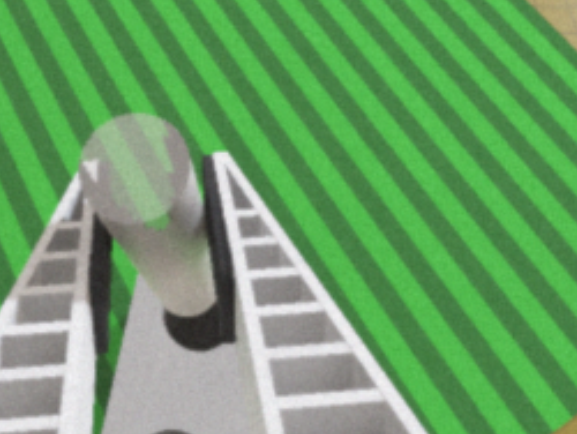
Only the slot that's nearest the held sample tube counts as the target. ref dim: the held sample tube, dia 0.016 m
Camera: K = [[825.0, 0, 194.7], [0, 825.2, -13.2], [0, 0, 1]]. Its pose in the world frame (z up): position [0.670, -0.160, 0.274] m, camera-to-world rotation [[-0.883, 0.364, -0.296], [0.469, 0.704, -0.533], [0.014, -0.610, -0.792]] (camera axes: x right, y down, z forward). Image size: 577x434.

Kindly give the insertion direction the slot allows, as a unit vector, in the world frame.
[0.00, 0.00, -1.00]
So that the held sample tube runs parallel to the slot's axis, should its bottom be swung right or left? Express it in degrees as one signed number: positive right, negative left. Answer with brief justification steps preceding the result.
Bottom at (187, 281)
50 mm back along its center line: (165, 232)
If it were straight, that would be at (189, 193)
The difference has a component of 22.6 px left
At about 5.38 px/mm, that's 22.6 / 5.38 = 4.2 mm
Its upper end leans asin(4.2 / 50) = 5° that way, so its bottom points right
Answer: -5
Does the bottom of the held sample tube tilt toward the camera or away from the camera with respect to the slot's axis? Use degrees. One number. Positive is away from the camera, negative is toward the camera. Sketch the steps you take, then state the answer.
Bottom at (187, 281)
50 mm back along its center line: (165, 232)
If it were straight, that would be at (189, 193)
The difference has a component of 38.0 px toward the camera
At about 5.16 px/mm, that's 38.0 / 5.16 = 7.4 mm
Its upper end leans asin(7.4 / 50) = 9° that way, so its bottom points away from the camera
Answer: +9
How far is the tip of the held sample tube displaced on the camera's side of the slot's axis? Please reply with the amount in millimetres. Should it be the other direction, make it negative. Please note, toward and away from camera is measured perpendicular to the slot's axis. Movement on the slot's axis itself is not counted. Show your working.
Bottom at (187, 281), slot at (199, 312)
Gap along the axis ≈ 29.3 mm
Pushed straight in, it lands at (187, 317)
Its miss has a component of 5.6 px toward the camera
Scale that way ≈ 3.91 px/mm
Offset = 5.6 / 3.91 = 1.4 mm
Answer: +1.4
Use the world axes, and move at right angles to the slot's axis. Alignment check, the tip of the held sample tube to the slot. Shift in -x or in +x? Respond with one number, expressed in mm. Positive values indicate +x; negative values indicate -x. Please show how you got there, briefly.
Move right ≈ 3.3 mm, along [-0.86, 0.51, 0.00]
Move away from the camera ≈ 1.4 mm, along [-0.51, -0.86, 0.00]
x: 3.3 × -0.86 + 1.4 × -0.51 = -3.6 mm
Answer: -3.6
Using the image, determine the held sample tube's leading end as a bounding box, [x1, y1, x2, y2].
[157, 249, 218, 313]
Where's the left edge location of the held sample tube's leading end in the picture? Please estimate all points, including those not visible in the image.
(157, 280)
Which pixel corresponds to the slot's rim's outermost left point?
(162, 310)
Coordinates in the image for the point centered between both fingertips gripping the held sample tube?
(157, 188)
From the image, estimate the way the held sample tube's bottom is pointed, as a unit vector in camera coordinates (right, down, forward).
[0.08, 0.49, 0.87]
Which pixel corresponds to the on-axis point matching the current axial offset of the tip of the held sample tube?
(202, 275)
